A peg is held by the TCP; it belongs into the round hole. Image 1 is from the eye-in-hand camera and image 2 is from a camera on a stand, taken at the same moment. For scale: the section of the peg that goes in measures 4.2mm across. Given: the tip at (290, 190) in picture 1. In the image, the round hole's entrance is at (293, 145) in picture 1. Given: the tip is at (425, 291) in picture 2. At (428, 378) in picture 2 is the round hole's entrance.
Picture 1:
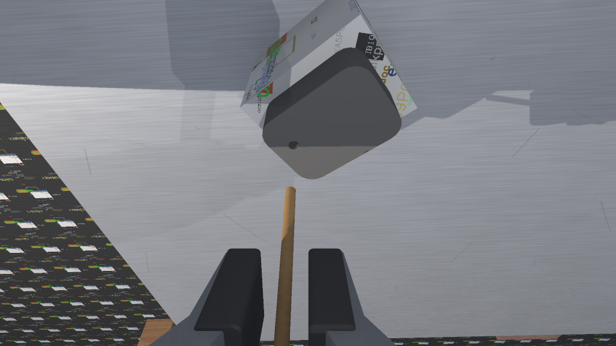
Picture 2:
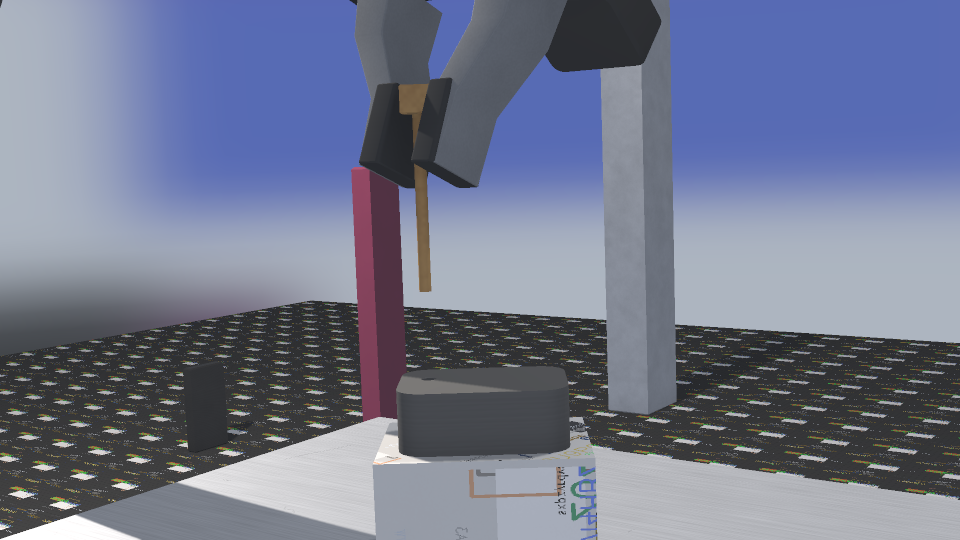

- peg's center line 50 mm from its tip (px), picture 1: (283, 314)
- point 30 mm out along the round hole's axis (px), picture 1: (291, 189)
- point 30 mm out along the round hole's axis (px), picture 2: (425, 293)
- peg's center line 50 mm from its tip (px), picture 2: (419, 146)
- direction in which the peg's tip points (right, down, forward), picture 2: [0.03, 0.99, 0.10]
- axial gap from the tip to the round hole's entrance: 0.031 m
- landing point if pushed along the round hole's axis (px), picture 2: (428, 378)
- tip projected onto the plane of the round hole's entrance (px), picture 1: (293, 145)
